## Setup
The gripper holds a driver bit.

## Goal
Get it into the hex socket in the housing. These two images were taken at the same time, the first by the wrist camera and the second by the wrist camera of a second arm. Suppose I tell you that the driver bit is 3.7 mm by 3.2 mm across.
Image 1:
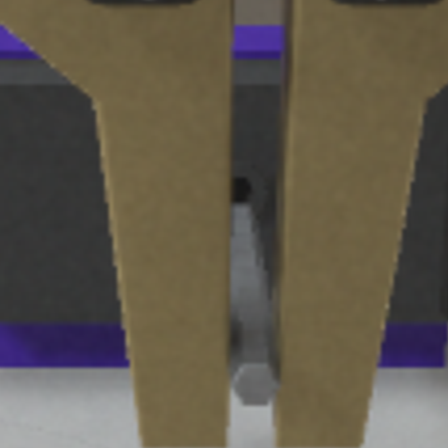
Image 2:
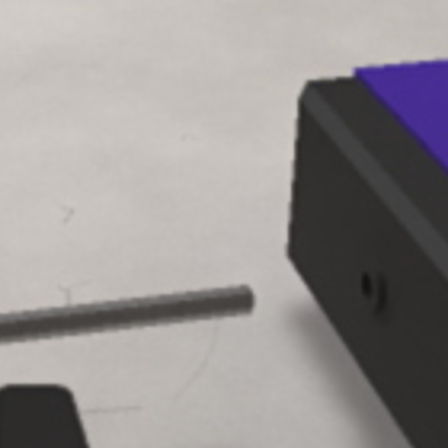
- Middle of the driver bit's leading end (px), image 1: (239, 220)
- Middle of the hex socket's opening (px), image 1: (237, 192)
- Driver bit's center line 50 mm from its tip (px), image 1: (253, 364)
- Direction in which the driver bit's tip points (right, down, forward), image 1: [0.00, -0.38, 0.93]
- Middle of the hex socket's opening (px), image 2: (366, 286)
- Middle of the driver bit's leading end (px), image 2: (250, 299)
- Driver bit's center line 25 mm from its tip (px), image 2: (55, 322)
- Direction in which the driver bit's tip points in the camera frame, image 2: [0.99, -0.10, 0.14]
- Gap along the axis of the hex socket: 15 mm
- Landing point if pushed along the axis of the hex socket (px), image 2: (366, 285)
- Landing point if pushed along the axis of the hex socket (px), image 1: (237, 192)
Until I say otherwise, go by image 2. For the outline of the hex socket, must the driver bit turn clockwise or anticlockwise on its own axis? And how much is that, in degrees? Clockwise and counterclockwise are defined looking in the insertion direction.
Hard to tell from this view: probably between 4° clockwise and 26° anticlockwise. A closer look or another angle would help.
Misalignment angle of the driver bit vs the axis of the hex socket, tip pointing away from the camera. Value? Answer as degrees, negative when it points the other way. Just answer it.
0
